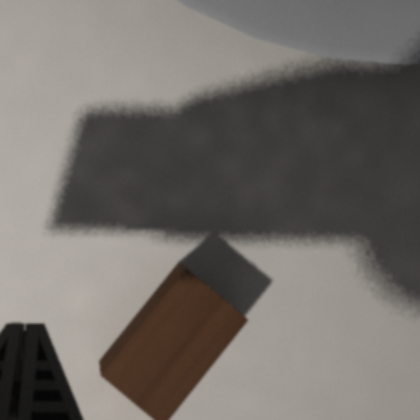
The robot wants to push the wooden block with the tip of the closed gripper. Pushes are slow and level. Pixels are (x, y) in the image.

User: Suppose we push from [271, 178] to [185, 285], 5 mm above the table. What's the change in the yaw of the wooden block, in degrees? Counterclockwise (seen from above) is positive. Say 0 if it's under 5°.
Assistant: 16
